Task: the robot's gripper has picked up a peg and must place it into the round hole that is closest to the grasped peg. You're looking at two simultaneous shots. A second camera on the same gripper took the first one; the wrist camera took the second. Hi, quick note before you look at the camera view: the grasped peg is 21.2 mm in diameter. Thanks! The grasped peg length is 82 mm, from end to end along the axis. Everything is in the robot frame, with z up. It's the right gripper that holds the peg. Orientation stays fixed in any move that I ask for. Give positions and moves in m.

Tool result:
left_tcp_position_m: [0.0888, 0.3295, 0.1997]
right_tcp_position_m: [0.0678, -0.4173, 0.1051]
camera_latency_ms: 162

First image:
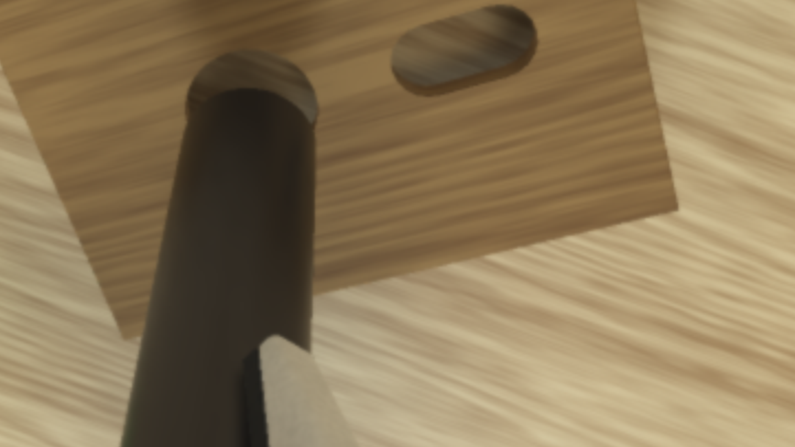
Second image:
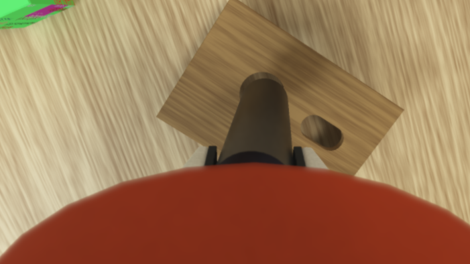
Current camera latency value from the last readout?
162 ms
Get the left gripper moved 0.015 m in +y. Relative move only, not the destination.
[0.0000, 0.0150, 0.0000]
